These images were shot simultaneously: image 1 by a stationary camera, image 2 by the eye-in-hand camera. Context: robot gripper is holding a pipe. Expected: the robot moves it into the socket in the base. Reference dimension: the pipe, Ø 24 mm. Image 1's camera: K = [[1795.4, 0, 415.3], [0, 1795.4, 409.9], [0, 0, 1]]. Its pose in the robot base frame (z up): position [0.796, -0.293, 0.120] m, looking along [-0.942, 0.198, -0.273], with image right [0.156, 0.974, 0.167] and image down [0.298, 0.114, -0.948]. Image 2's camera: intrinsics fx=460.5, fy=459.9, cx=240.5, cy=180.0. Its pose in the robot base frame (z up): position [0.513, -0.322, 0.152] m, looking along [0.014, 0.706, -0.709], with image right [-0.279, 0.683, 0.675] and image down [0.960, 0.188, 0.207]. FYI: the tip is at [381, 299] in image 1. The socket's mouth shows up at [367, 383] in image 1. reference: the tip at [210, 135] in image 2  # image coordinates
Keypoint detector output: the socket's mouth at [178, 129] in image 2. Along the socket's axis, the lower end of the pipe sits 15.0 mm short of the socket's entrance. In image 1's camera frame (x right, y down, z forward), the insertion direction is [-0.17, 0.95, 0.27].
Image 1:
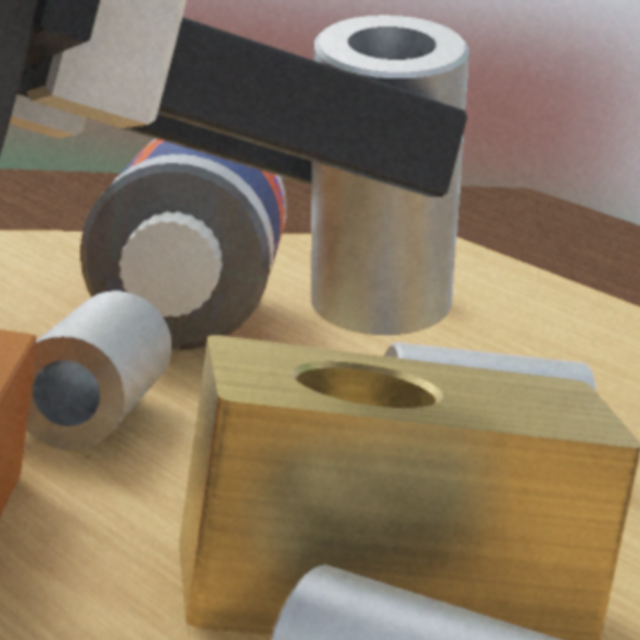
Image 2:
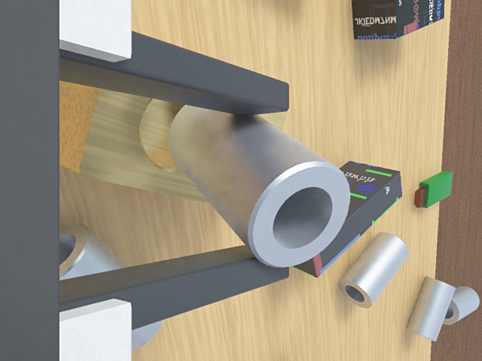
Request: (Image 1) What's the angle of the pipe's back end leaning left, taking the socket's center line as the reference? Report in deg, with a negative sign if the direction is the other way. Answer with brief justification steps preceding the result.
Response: Tip at [381, 299]
30 mm back along its center line: [388, 135]
If it were straight, that would be at [410, 122]
The difference has a component of 19.9 px left
At about 6.2 px/mm, that's 19.9 / 6.2 = 3.2 mm
Its back end leans asin(3.2 / 30) = 6° that way, so its tip points right
So: 6
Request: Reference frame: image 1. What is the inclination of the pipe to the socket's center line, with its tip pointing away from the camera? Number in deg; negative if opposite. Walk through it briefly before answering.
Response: If it were straight, the pipe would be seen about 77° from end-on
It's seen about 60° from end-on
Its back end leans 77 - 60 = 17° closer to the camera, so its tip points farther from the camera
So: 17
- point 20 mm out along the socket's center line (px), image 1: [386, 270]
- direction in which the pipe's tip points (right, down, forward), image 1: [-0.05, 0.83, 0.55]
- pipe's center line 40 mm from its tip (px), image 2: [288, 205]
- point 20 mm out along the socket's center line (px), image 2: [221, 138]
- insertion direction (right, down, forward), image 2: [-0.67, -0.21, 0.71]
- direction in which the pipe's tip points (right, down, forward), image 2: [-0.45, -0.43, 0.78]
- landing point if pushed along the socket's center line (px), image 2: [178, 129]
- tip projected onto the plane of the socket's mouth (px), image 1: [367, 383]
